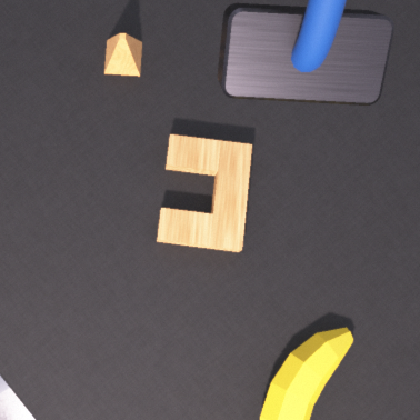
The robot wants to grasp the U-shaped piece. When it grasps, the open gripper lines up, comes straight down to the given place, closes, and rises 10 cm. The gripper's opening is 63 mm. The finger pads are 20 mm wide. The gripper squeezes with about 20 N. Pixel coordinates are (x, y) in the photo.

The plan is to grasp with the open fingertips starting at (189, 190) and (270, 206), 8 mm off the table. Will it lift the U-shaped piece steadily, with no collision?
Yes
